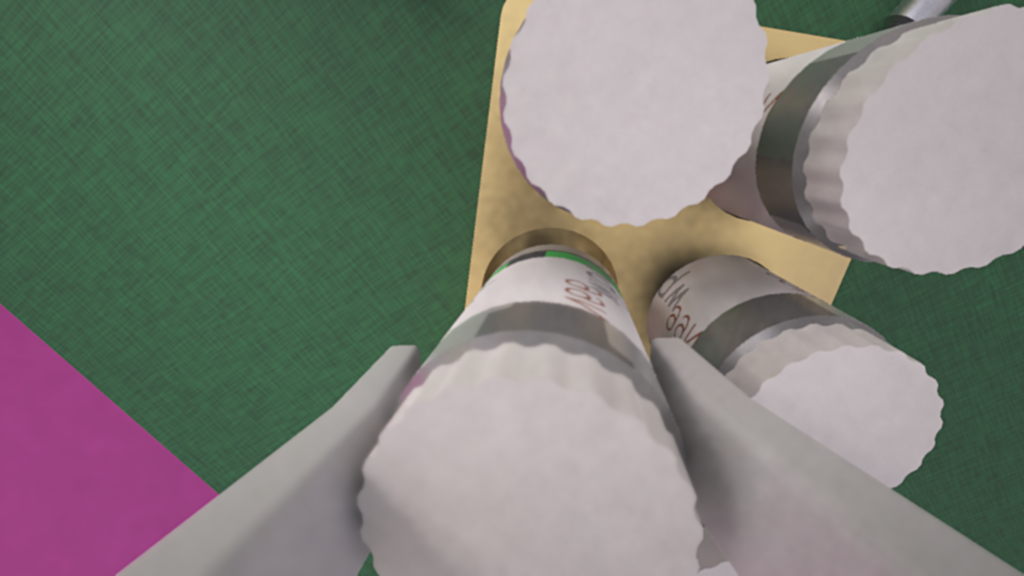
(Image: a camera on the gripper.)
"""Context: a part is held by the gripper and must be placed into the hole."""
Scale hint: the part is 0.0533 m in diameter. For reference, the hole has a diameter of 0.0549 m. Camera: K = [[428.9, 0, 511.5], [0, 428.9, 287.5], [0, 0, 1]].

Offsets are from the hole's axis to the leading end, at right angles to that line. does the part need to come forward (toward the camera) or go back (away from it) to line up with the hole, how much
forward, 3 mm
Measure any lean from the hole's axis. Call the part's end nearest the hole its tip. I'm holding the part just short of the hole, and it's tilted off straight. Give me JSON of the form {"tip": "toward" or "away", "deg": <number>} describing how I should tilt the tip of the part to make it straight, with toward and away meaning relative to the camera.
{"tip": "toward", "deg": 6}
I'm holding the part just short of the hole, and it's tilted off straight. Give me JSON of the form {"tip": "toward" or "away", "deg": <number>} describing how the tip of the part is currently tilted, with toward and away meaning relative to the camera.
{"tip": "away", "deg": 6}
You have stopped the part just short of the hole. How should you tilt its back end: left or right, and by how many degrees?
Right, 5°
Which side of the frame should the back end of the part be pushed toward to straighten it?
Right
